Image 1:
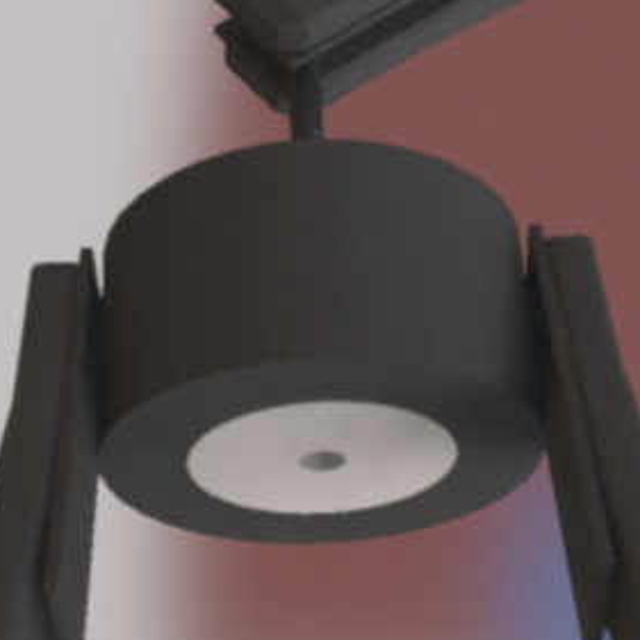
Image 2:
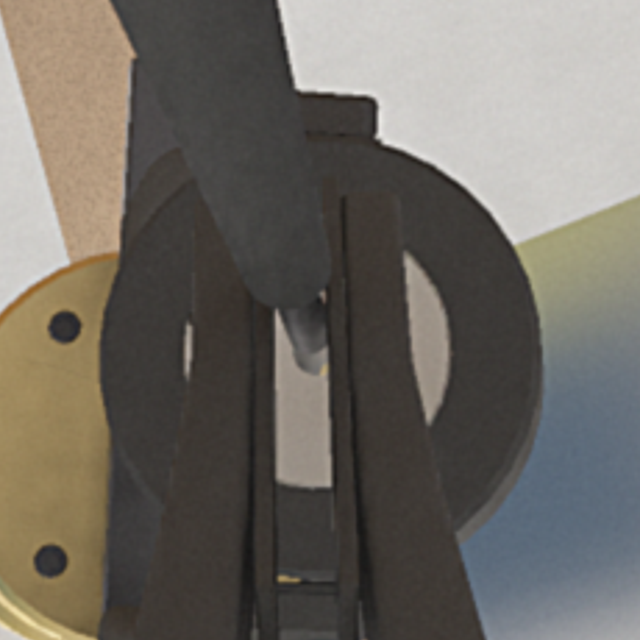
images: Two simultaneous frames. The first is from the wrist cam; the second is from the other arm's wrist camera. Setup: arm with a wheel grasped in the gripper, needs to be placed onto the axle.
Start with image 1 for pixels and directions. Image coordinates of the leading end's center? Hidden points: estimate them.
(311, 251)

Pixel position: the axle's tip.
(307, 144)

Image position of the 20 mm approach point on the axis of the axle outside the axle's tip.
(317, 313)

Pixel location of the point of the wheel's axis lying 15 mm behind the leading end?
(318, 394)

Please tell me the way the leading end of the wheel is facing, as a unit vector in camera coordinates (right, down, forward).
[-0.04, -0.83, 0.56]

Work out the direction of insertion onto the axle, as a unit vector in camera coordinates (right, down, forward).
[-0.04, -0.78, 0.62]

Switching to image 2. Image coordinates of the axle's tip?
(309, 333)

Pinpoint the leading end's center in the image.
(316, 351)

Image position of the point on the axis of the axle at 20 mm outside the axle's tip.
(319, 362)

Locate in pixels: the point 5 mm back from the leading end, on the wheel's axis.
(322, 358)

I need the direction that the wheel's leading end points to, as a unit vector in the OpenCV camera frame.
[-0.13, -0.22, -0.97]

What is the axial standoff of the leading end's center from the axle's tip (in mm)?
13.0

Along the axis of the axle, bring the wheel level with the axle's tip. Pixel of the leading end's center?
(309, 331)

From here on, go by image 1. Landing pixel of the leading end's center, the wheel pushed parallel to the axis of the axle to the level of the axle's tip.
(305, 144)

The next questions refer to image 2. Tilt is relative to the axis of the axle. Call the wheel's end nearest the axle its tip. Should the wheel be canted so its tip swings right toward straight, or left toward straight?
Right

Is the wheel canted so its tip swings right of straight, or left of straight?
Left

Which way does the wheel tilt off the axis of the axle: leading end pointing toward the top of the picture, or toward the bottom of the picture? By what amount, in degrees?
0°
